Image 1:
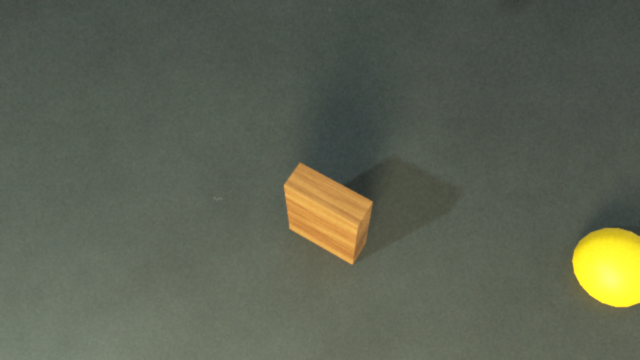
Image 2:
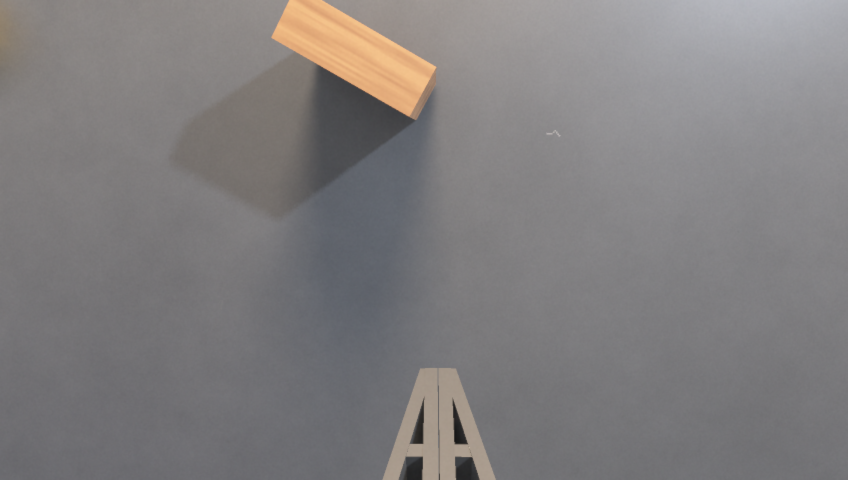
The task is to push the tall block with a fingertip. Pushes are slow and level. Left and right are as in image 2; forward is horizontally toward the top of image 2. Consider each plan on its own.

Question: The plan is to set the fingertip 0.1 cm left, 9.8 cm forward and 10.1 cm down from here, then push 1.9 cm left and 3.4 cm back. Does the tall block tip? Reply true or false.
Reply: true

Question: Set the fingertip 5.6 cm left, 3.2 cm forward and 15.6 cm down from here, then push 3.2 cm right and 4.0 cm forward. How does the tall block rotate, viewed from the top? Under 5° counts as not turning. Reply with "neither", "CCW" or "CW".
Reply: CCW

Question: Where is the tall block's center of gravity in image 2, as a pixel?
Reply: [366, 64]

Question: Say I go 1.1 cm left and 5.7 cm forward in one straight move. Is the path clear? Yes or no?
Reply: Yes

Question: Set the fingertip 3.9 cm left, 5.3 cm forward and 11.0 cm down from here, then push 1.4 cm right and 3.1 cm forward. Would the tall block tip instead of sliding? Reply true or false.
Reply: true

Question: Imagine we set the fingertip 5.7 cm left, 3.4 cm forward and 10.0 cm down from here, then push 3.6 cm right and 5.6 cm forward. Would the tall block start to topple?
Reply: Yes.

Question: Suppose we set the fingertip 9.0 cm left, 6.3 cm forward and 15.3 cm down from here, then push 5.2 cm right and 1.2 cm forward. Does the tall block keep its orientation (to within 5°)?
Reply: No.

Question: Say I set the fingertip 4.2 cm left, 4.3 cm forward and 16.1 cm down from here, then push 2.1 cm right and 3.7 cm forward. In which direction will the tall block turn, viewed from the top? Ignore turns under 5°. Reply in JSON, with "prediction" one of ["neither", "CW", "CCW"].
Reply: {"prediction": "CCW"}
